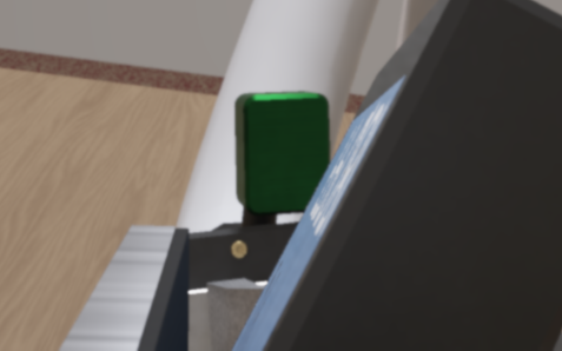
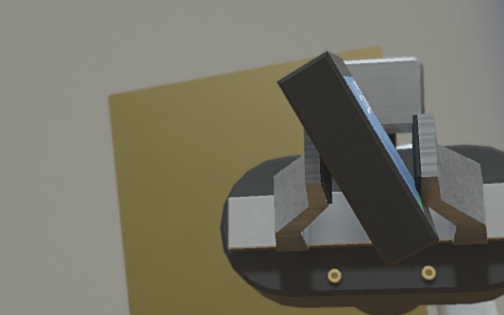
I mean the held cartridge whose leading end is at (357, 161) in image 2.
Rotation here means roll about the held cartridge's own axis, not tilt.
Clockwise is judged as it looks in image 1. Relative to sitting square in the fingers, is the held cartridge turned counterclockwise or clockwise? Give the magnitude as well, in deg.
27 degrees clockwise
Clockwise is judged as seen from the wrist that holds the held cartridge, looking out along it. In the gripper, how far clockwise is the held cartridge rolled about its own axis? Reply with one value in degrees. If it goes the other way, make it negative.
27
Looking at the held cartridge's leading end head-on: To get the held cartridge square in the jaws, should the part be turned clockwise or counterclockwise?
Clockwise
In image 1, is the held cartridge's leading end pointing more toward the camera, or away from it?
Away
